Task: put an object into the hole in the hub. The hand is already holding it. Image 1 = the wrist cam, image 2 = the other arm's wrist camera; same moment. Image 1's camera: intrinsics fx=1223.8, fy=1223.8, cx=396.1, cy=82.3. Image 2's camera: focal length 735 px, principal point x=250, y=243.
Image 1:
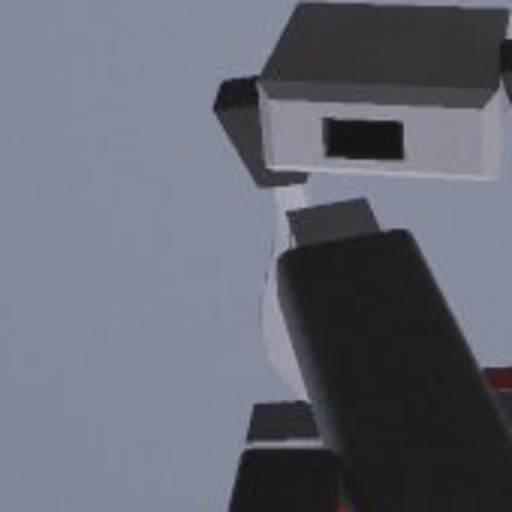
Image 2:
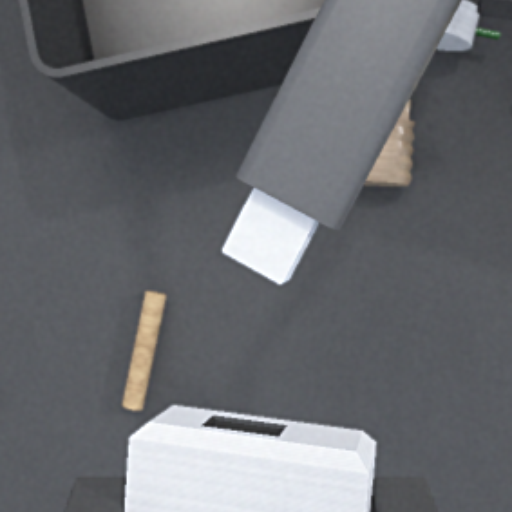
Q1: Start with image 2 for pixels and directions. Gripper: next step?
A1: Tilt the object's tail end 23° left and 7° away from the camera, pivoting on its tip. Shift the object 2.2 mm toward the camera. Then slide it straight in.
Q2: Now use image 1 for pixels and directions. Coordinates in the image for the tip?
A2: x=326, y=220
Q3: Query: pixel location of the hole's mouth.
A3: x=363, y=139
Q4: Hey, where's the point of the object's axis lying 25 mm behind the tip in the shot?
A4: x=373, y=335
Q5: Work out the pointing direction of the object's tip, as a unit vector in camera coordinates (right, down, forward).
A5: [-0.27, -0.45, 0.85]
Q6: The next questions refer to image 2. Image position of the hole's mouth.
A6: x=244, y=425
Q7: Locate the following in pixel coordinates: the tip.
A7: x=255, y=267
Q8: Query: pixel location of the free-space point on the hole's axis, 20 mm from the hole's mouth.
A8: x=253, y=303
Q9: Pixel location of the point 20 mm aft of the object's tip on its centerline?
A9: x=311, y=158
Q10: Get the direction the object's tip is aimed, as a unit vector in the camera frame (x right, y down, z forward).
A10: [-0.45, 0.88, 0.14]
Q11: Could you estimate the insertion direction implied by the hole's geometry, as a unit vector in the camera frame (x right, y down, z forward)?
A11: [-0.07, 1.00, 0.03]
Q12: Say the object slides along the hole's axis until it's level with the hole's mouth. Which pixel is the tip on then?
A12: x=243, y=421
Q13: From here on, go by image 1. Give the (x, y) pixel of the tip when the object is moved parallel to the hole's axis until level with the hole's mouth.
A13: x=358, y=127
